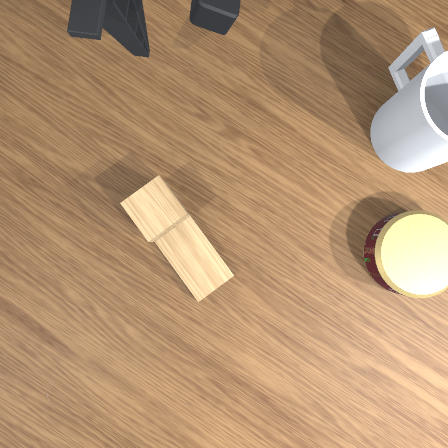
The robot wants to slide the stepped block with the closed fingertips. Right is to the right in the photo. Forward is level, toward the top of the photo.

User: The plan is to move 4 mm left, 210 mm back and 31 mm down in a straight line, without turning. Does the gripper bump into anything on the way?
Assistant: Yes.
